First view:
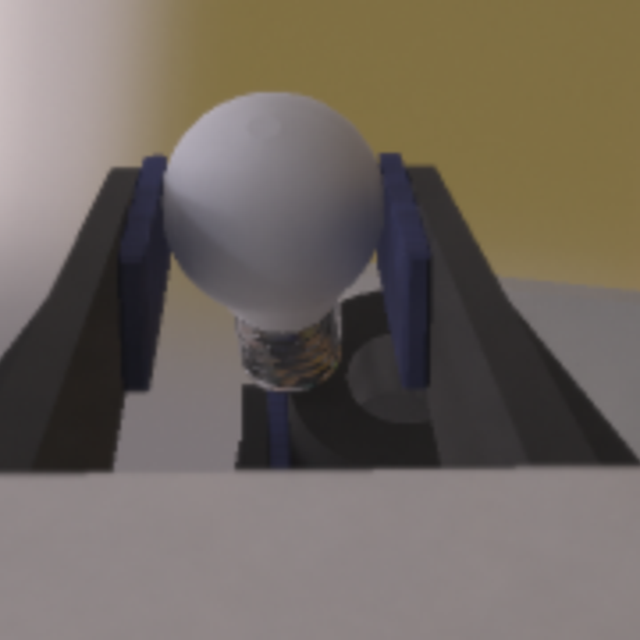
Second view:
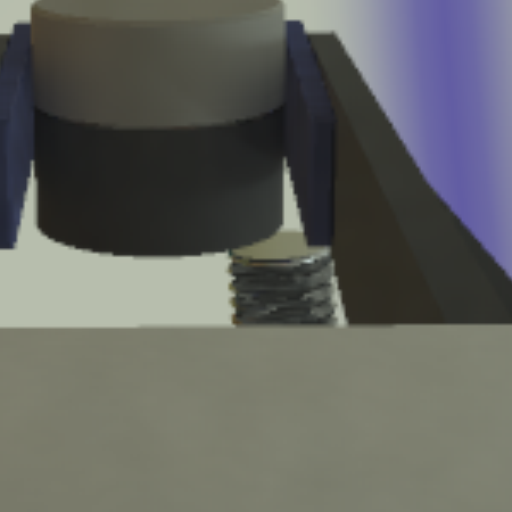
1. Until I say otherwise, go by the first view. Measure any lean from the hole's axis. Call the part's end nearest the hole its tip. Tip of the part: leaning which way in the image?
Right
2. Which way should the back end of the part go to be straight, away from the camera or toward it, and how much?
Away from the camera, 2 degrees.
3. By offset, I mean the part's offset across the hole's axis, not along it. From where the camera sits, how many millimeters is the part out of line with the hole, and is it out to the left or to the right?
13.1 mm, to the left
